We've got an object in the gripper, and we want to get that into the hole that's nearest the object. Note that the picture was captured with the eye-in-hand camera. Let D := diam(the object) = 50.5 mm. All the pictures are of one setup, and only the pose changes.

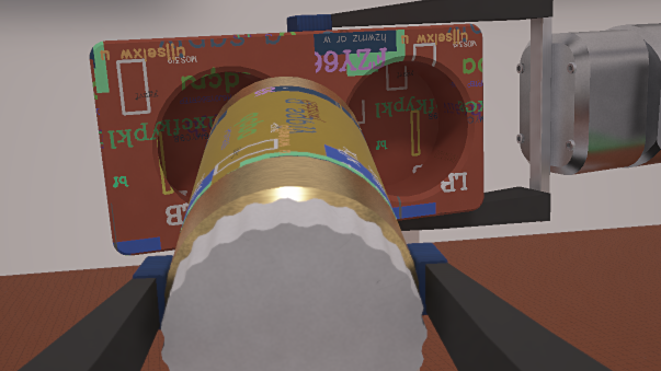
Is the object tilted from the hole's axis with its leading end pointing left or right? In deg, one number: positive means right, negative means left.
13.6
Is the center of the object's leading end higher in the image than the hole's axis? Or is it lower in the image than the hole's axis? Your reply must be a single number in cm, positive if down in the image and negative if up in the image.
-0.1
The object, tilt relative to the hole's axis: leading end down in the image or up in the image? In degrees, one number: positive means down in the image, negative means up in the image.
-10.8
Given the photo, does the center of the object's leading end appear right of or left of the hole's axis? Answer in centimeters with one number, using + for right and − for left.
1.2
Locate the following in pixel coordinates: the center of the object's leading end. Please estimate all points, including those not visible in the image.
(286, 152)
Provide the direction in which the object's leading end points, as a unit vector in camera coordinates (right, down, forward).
[-0.07, -0.39, 0.92]
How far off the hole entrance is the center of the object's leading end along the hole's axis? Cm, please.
Unclear from nearly end-on: roughly 1.9 to 4.7 cm. A look from the side would help.

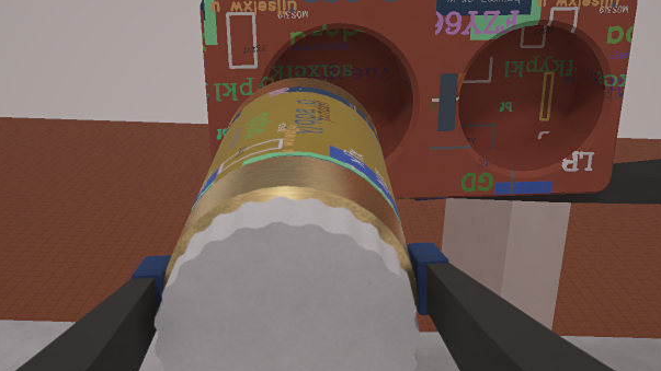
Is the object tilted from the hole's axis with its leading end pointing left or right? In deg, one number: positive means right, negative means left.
3.2
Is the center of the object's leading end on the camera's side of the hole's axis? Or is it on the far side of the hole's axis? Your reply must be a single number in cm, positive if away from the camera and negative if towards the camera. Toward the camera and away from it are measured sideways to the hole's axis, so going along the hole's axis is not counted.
0.7
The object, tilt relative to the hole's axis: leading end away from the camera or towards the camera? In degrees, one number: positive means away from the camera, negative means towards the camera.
0.9
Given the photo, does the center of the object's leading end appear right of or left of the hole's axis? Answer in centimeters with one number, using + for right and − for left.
-1.5
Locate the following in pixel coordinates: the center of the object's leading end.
(302, 153)
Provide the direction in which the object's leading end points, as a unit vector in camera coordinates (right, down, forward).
[-0.01, -0.38, 0.92]
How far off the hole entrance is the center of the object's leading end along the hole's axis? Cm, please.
Unclear from nearly end-on: roughly 0.9 to 3.6 cm. A look from the side would help.

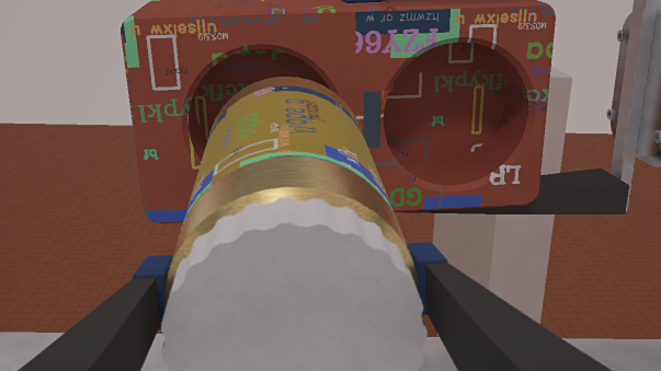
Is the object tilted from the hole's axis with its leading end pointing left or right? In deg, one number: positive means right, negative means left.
0.5
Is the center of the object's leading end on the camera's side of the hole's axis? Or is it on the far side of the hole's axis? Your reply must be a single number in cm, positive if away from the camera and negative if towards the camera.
0.3
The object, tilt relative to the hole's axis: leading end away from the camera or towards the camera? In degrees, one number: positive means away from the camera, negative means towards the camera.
0.0
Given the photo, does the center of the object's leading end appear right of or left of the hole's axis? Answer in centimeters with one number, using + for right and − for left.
0.7
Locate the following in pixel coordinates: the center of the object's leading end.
(286, 152)
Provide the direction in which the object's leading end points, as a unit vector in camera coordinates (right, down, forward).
[-0.07, -0.39, 0.92]
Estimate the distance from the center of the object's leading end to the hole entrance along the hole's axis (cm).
2.3 cm

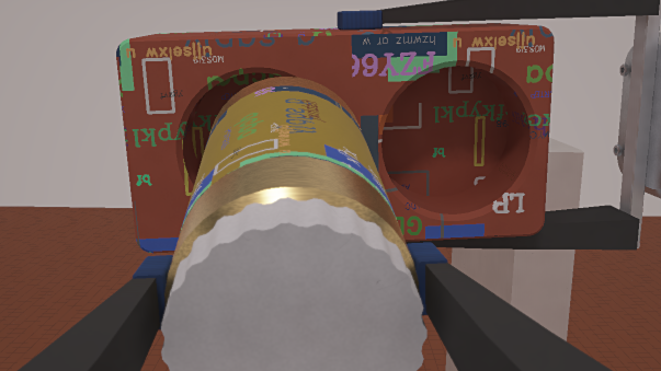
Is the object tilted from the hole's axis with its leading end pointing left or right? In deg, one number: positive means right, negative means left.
-0.7
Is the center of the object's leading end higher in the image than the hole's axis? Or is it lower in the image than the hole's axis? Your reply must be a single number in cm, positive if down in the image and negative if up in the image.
-0.2
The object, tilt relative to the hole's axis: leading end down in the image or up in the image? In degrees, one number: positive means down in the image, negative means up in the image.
-6.8
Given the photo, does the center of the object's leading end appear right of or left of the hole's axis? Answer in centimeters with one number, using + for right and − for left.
0.9
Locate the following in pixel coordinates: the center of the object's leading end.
(286, 152)
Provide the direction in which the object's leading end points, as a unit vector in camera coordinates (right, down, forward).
[-0.07, -0.39, 0.92]
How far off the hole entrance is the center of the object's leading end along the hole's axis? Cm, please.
Unclear from nearly end-on: roughly 0.4 to 3 cm. A look from the side would help.

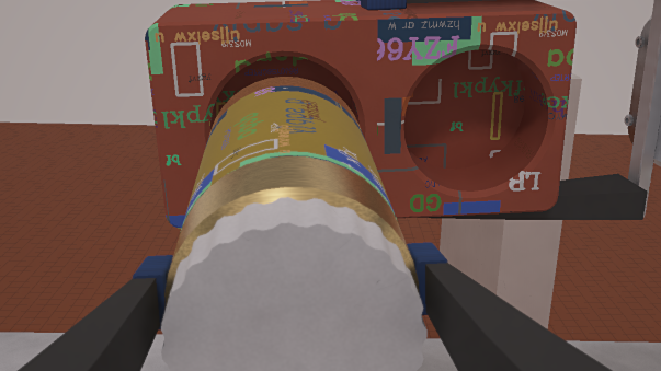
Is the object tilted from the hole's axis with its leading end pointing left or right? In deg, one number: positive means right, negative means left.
0.0
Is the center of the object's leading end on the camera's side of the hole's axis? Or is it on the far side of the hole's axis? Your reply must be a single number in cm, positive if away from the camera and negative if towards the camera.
0.0
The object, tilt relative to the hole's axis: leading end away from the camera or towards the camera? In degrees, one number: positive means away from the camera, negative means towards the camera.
0.0
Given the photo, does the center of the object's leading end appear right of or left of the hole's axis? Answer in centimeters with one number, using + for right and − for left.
0.0
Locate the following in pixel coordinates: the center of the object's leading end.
(286, 152)
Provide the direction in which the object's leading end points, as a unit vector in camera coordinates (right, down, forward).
[-0.07, -0.39, 0.92]
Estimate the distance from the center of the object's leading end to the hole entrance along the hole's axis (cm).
2.3 cm

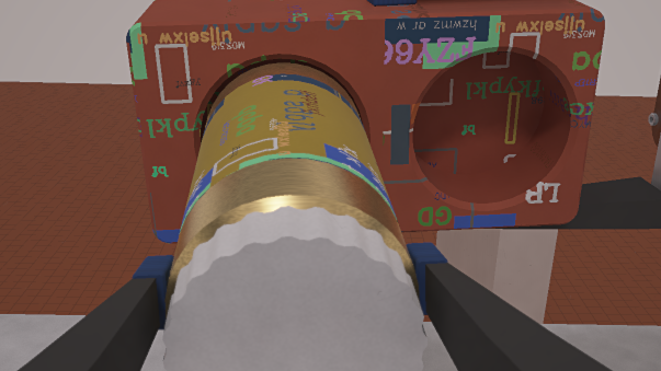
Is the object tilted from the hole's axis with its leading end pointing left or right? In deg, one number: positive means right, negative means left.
-0.3
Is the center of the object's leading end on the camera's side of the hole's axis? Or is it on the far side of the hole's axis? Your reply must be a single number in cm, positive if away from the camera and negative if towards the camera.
-0.1
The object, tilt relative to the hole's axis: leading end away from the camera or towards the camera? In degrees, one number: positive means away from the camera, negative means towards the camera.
0.0
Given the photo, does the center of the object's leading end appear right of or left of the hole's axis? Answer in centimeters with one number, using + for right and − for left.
0.1
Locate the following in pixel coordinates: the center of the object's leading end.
(284, 138)
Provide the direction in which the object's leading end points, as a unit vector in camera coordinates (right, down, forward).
[-0.08, -0.44, 0.90]
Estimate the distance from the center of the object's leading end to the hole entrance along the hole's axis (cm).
0.0 cm

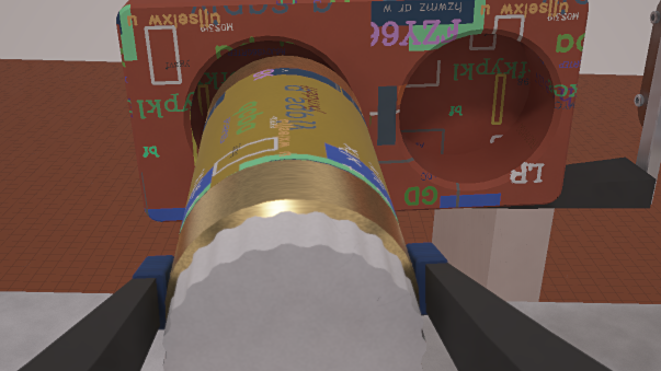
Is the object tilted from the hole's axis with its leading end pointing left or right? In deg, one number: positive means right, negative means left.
0.0
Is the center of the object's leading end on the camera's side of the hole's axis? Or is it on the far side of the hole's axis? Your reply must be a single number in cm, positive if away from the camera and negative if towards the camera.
0.0
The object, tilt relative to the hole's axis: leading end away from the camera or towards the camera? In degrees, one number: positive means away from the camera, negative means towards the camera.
0.0
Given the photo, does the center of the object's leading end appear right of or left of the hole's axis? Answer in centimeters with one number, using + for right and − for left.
0.5
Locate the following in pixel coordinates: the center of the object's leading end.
(285, 131)
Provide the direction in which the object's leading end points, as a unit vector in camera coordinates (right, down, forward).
[-0.07, -0.46, 0.88]
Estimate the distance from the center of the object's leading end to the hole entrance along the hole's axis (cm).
0.7 cm
